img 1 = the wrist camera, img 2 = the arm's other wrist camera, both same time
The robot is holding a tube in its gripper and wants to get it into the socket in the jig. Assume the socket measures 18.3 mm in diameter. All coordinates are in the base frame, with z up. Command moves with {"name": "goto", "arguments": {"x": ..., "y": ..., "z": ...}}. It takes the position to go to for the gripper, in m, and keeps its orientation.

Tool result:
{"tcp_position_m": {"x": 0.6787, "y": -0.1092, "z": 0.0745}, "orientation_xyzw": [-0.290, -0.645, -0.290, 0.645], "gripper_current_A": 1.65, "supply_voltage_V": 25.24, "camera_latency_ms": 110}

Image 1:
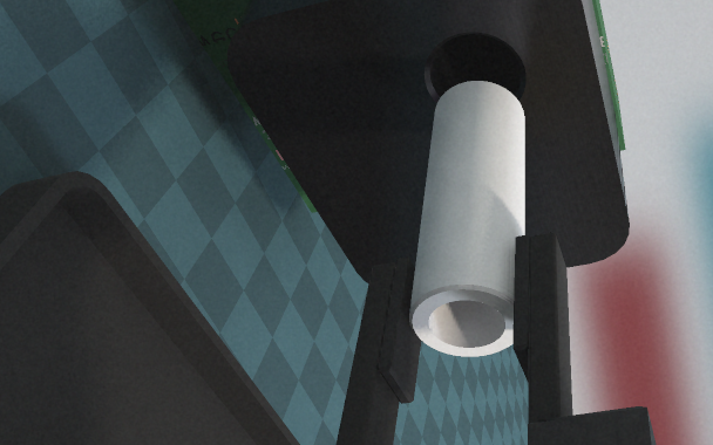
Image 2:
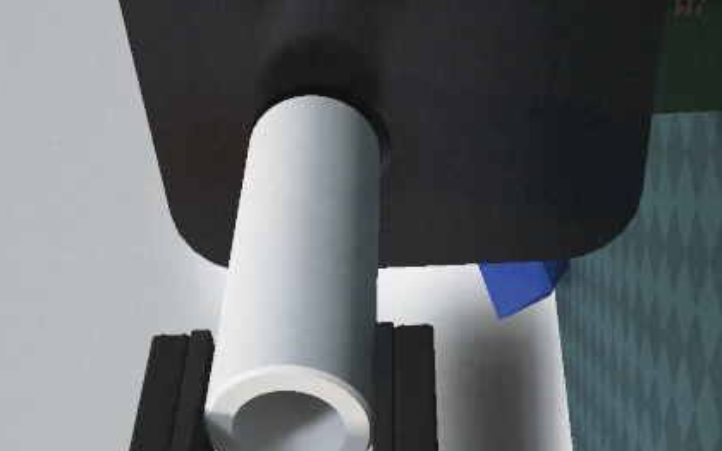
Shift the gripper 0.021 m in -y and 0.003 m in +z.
{"name": "goto", "arguments": {"x": 0.6787, "y": -0.1302, "z": 0.0775}}
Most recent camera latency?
110 ms
